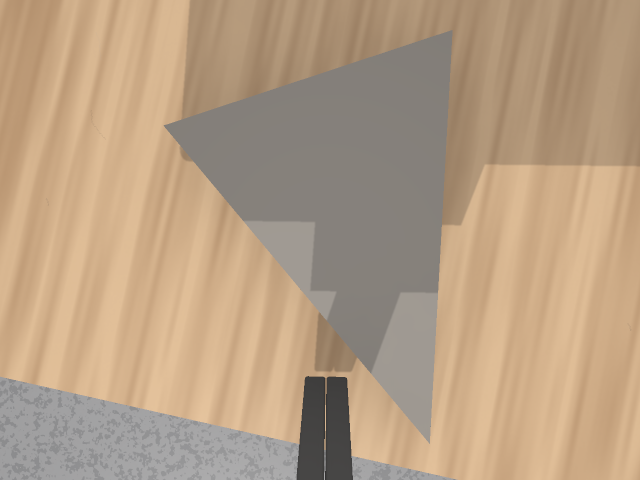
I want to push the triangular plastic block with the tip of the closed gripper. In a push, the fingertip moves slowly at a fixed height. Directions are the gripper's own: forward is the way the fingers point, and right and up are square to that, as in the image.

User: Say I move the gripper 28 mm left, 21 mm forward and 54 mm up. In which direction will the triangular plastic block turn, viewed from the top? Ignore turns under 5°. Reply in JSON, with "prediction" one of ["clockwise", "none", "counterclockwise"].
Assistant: {"prediction": "clockwise"}

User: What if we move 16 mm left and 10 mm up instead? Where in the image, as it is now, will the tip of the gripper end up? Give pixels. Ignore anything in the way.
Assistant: (256, 360)
